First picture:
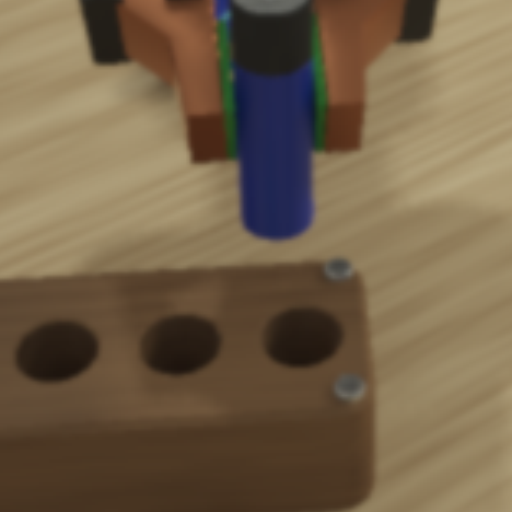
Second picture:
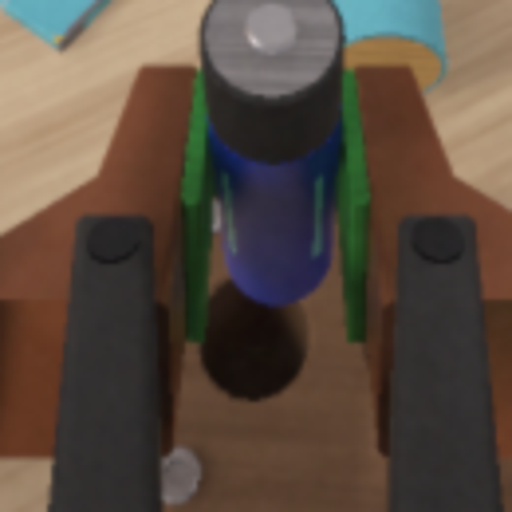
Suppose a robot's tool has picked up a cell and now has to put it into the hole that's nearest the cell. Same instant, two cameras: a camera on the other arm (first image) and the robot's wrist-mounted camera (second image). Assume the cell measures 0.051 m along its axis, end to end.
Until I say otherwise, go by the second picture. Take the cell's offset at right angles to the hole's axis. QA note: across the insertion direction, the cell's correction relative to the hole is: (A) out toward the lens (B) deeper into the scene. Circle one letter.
B

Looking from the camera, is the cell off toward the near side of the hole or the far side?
Near side

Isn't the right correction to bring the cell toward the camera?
No

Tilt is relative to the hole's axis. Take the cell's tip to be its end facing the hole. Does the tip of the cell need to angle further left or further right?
Further left

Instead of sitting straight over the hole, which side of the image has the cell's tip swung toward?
Right

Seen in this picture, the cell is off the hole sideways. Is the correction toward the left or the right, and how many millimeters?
Toward the left, 3.3 mm

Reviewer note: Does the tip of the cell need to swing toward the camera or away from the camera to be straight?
The tip needs to swing 2° toward the camera.

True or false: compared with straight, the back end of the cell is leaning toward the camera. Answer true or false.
true
